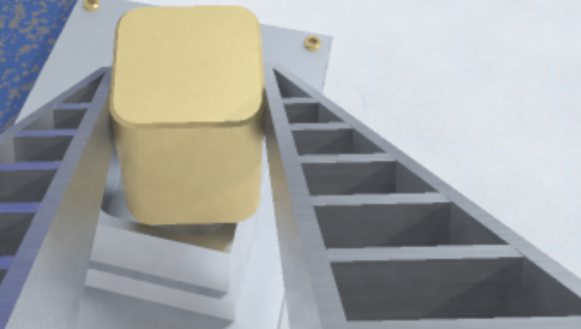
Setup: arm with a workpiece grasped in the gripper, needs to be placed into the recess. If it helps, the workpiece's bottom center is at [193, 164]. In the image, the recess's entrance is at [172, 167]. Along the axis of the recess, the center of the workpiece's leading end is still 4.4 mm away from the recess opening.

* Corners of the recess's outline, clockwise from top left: [129, 103], [250, 127], [221, 241], [86, 210]
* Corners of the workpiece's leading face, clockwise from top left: [135, 113], [251, 111], [257, 220], [129, 223]
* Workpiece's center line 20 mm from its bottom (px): [190, 113]
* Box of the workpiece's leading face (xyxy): [129, 111, 257, 223]
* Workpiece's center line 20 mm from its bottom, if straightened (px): [191, 107]
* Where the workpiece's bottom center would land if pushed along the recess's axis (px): [193, 175]
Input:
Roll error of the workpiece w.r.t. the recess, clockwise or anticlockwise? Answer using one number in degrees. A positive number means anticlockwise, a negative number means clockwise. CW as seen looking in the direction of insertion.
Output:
+15
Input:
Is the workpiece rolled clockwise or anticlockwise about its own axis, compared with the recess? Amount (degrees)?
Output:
15 degrees anticlockwise
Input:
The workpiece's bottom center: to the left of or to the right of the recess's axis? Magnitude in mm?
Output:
4.7 mm right
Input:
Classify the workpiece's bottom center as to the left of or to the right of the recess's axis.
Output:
Right
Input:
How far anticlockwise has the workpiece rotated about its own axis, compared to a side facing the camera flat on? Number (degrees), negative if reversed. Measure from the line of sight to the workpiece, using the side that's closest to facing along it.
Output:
-3
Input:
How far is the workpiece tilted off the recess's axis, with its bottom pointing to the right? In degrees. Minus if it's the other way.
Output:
+1
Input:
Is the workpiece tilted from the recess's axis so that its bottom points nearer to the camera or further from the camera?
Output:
Further
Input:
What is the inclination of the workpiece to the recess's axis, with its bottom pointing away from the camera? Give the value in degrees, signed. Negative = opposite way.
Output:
+4
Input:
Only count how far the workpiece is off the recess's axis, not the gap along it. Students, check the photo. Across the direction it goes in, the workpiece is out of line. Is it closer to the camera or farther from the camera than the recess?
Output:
Closer
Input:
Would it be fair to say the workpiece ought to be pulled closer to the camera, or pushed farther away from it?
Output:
pushed
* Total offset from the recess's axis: 5.3 mm
